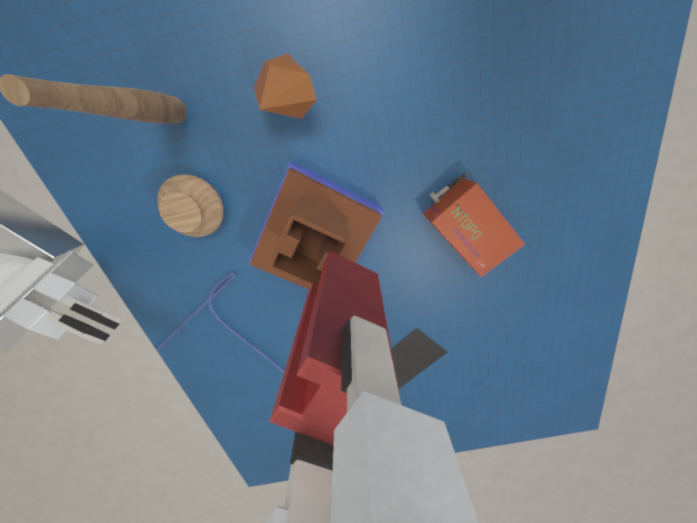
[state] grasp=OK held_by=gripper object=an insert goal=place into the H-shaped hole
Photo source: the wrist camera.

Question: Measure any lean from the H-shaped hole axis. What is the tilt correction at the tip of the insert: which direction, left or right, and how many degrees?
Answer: Left, 3.4°

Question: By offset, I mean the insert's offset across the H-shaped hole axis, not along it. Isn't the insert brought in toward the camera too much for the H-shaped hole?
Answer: No

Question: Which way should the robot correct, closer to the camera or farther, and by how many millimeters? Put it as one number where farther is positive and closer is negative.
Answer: -15.5 mm

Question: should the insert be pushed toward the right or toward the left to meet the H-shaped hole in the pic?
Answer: toward the left

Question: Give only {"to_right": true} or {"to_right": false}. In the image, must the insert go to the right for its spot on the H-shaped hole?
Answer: {"to_right": false}
